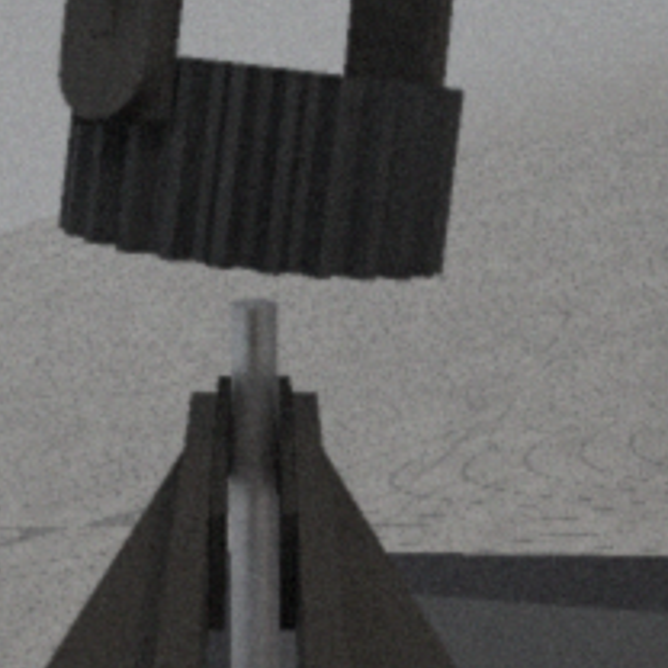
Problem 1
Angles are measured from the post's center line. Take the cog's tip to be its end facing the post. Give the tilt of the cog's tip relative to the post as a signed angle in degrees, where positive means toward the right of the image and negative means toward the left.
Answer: -7°

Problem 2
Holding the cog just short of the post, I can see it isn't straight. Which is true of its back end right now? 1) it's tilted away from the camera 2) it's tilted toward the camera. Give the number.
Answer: 1

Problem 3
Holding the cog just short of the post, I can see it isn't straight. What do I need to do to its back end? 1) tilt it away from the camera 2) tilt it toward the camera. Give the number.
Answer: 2

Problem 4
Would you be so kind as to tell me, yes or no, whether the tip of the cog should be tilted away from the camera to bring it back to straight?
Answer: Yes
